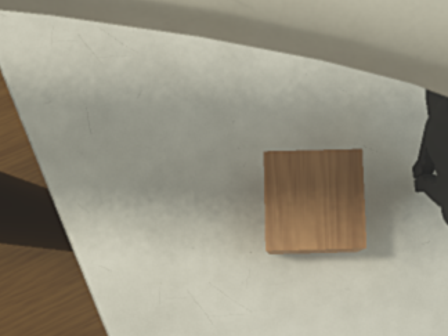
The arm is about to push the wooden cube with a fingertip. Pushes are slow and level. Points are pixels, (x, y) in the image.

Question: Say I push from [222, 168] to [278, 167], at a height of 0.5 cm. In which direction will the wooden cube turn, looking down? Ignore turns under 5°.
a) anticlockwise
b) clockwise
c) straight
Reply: b
